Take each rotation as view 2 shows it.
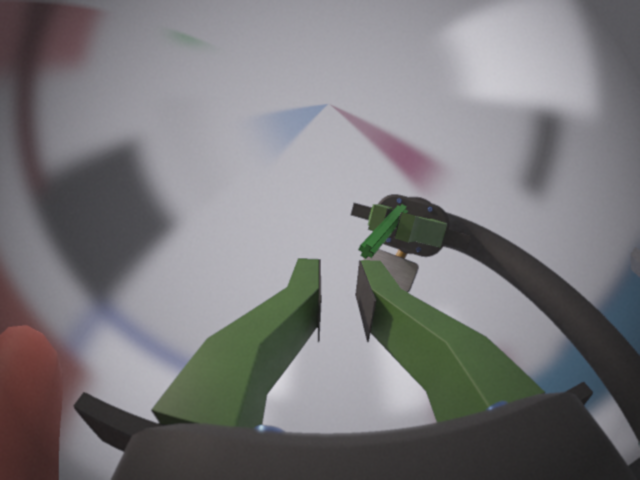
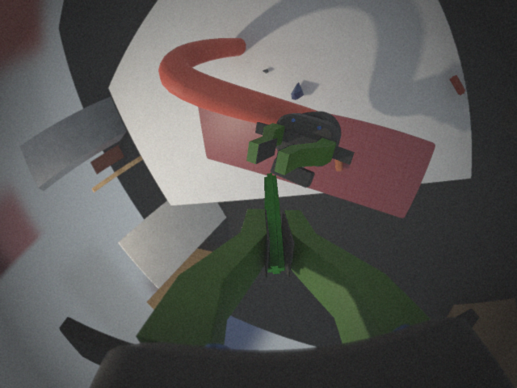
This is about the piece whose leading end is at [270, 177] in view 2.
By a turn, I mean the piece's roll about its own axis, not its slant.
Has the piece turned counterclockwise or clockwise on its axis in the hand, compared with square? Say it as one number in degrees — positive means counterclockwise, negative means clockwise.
+14.5
